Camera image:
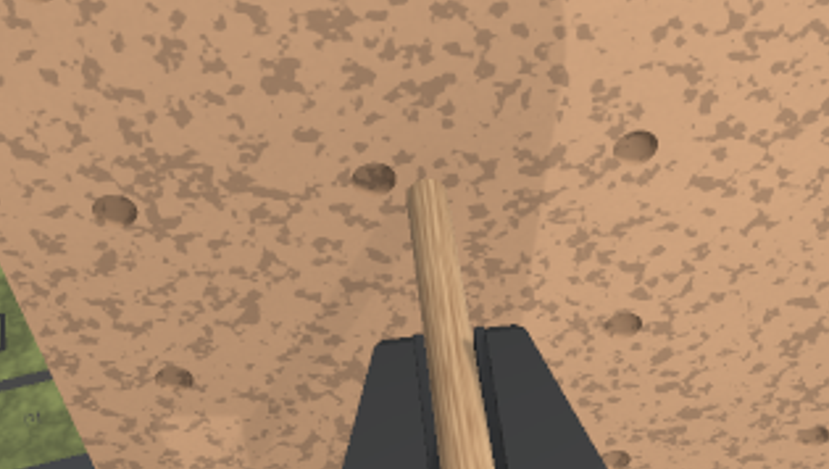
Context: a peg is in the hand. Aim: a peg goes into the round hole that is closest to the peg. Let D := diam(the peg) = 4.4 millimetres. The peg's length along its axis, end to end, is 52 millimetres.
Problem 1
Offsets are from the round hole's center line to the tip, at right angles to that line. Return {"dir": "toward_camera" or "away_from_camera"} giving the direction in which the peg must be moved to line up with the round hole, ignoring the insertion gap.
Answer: {"dir": "toward_camera"}
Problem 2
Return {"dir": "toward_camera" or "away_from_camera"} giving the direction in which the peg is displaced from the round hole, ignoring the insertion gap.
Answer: {"dir": "away_from_camera"}
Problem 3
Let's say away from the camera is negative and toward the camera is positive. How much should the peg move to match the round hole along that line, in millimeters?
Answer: +1.7 mm
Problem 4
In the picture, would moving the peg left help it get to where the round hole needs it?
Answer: Yes
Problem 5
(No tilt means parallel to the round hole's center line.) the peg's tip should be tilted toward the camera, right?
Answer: yes
